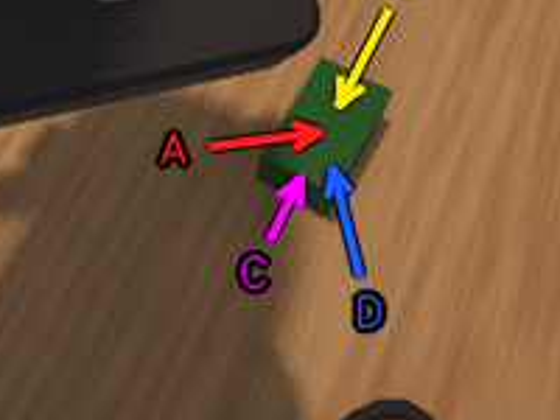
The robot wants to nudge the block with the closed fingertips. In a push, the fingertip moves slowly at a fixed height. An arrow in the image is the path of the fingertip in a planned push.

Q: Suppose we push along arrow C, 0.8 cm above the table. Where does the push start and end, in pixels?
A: From (270, 237) to (300, 179)

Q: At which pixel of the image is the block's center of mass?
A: (324, 135)

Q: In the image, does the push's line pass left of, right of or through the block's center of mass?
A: Through it

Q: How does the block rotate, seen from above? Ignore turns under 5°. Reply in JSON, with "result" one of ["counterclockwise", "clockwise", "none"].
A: {"result": "none"}
